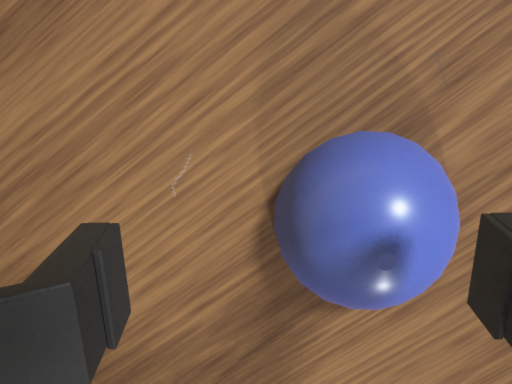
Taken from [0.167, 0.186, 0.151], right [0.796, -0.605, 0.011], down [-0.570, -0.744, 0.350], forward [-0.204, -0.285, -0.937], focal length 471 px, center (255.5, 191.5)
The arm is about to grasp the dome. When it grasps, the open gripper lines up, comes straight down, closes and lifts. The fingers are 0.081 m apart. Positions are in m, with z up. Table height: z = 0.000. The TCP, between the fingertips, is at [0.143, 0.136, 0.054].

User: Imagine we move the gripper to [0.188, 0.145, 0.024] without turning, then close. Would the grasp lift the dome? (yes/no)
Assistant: no
